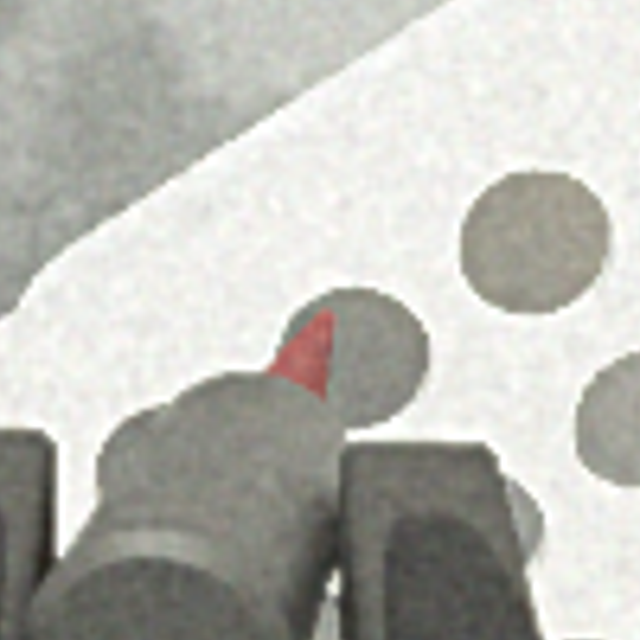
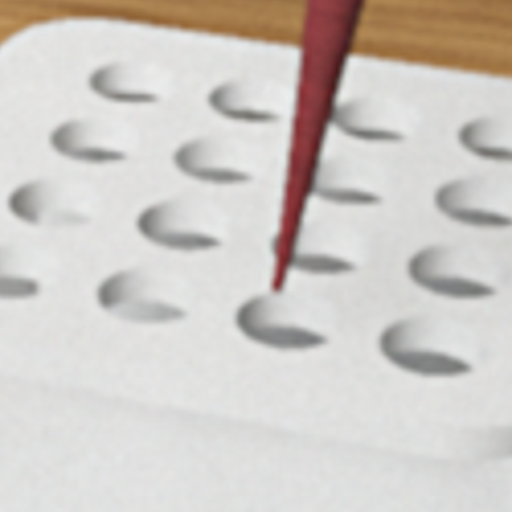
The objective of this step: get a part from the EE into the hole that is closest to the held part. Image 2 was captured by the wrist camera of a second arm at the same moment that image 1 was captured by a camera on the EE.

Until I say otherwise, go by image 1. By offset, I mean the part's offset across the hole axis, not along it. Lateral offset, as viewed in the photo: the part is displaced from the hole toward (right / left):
Left
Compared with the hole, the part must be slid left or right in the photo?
Right
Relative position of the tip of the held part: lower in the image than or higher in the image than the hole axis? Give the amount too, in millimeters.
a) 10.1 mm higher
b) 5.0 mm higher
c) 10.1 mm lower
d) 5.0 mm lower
b
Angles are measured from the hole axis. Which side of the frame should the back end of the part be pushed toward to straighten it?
Right
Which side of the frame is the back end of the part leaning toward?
Left
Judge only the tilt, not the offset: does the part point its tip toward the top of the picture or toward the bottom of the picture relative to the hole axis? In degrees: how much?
0°
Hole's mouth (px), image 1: [353, 364]
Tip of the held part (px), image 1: [325, 319]
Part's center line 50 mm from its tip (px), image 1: [256, 461]
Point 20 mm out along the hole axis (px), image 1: [366, 413]
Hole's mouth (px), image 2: [287, 320]
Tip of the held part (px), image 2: [276, 289]
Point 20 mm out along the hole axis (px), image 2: [301, 174]
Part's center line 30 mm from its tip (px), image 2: [321, 67]
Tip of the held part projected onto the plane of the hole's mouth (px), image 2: [272, 344]
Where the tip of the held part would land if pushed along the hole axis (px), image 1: [321, 303]
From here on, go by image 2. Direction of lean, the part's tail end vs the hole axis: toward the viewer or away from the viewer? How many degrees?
Toward, 4°
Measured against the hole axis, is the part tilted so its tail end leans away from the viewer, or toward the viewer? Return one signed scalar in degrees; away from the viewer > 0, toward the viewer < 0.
-4
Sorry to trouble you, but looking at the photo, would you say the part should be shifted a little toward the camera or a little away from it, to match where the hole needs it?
away
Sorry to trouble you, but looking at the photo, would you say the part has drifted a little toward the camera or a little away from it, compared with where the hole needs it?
toward
